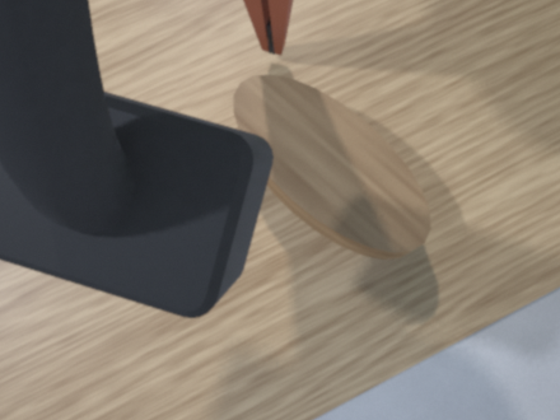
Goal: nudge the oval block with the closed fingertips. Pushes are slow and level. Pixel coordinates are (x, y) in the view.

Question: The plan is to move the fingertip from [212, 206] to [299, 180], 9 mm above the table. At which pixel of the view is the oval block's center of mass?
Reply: [327, 168]

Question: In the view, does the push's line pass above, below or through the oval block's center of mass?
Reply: Through it

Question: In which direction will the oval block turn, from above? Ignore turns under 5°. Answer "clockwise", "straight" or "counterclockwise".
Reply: straight
